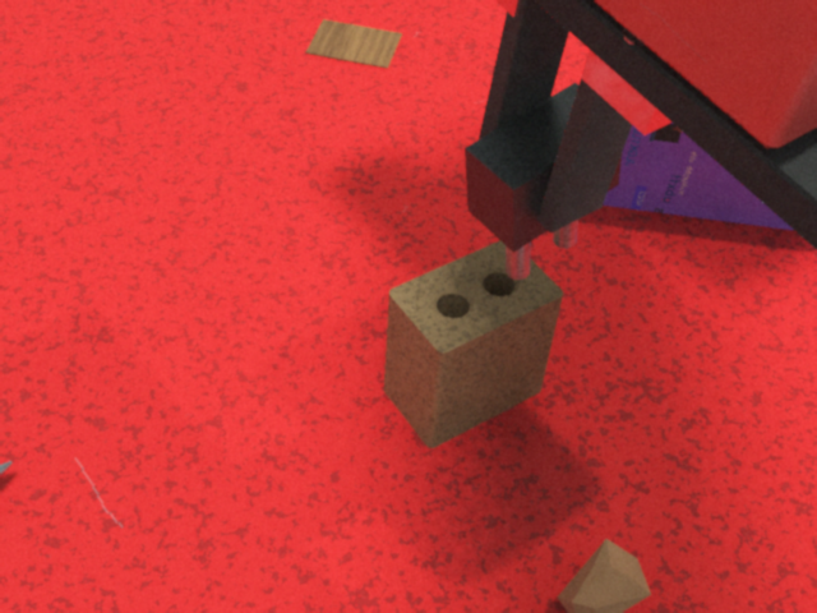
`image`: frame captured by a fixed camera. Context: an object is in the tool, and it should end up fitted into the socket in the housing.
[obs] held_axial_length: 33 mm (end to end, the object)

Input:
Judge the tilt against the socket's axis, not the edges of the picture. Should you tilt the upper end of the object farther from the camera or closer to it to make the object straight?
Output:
farther

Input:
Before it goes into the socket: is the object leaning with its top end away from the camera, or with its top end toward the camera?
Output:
toward

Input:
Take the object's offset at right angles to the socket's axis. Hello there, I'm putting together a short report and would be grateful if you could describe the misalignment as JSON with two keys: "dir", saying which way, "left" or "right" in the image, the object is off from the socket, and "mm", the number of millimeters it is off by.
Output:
{"dir": "right", "mm": 12}

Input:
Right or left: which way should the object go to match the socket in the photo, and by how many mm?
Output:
Left, 12 mm

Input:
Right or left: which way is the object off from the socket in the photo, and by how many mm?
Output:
Right, 12 mm

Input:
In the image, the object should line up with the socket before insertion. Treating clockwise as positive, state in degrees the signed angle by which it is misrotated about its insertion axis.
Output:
-3°

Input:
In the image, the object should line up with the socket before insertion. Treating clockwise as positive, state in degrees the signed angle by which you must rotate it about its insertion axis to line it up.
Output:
+3°

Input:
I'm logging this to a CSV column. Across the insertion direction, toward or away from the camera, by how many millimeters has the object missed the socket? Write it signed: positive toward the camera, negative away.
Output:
4

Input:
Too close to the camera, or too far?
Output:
Too close.

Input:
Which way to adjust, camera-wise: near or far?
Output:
Far.

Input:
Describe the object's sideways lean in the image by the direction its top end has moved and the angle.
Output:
Left, 6°
